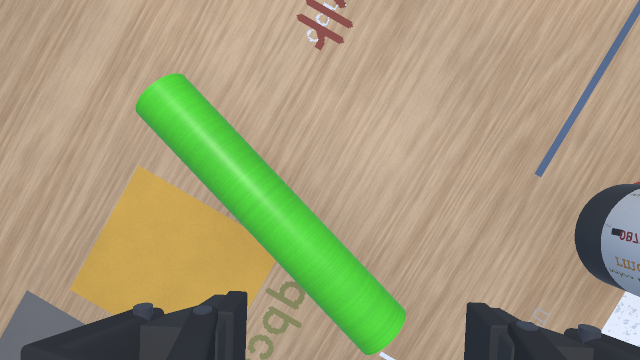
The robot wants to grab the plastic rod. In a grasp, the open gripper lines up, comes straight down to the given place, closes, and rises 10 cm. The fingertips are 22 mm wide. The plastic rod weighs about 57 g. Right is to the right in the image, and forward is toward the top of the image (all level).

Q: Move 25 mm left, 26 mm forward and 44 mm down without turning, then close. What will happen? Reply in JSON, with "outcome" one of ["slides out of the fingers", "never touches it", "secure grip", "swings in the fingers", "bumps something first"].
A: {"outcome": "secure grip"}

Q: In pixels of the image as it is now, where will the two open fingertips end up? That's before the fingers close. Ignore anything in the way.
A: [211, 224] and [364, 231]
